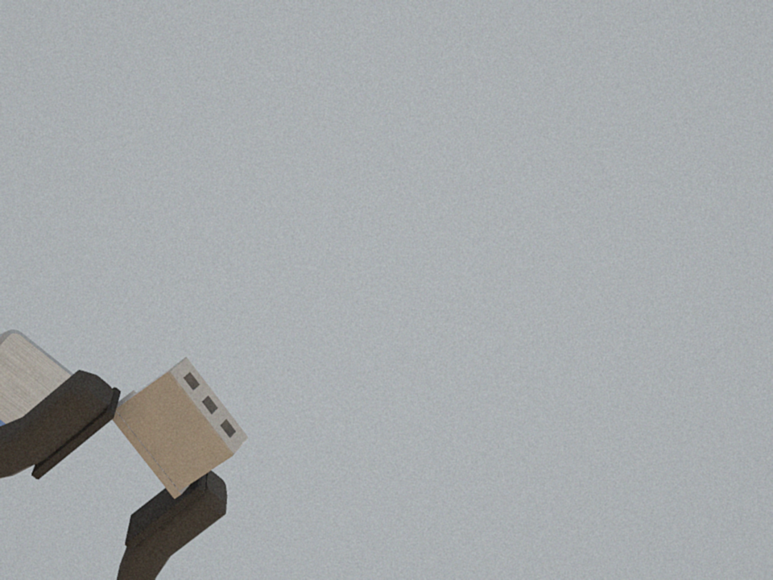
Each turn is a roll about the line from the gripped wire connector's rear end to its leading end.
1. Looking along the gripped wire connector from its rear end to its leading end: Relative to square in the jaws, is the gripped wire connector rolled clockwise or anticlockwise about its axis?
anticlockwise
